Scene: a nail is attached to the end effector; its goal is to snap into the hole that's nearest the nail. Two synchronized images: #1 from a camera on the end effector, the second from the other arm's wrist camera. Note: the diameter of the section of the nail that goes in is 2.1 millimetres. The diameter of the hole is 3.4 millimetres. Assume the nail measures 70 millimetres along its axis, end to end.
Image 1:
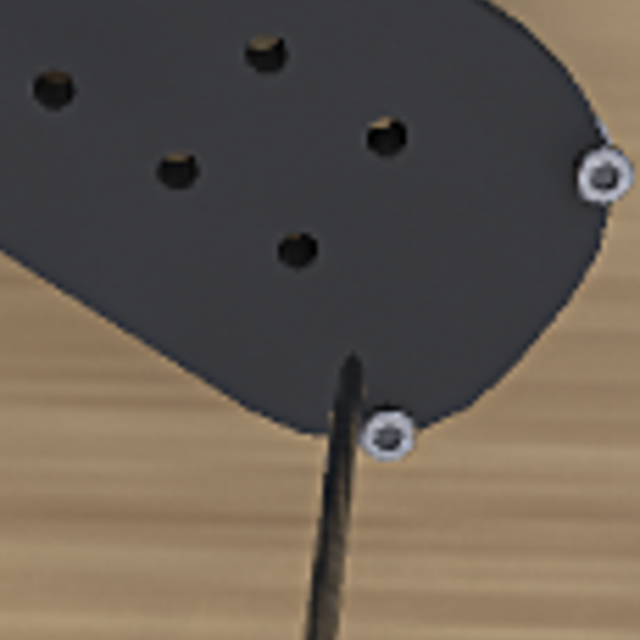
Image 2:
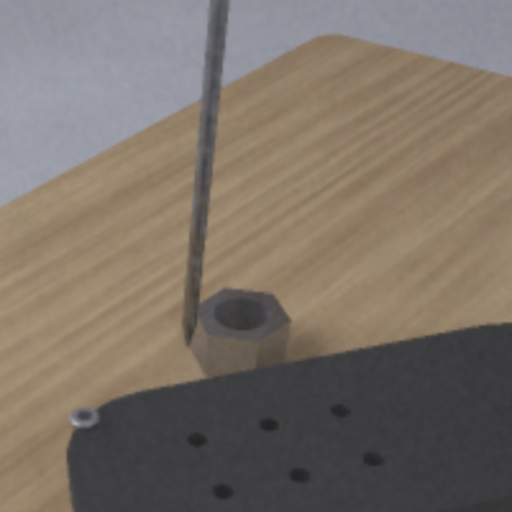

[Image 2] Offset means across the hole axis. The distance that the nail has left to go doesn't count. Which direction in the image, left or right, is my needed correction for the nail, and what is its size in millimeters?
Right, 2.6 mm
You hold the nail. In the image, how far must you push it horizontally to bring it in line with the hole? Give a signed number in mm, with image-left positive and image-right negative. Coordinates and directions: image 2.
-2.6 mm
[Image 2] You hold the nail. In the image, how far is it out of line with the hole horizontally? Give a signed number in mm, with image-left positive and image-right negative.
+2.6 mm
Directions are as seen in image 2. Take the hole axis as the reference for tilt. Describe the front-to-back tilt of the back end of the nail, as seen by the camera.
Leaning away from the camera
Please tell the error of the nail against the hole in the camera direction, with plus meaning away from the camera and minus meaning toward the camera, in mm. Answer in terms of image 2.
-2.0 mm
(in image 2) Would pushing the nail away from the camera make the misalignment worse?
No
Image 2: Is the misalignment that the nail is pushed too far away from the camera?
No
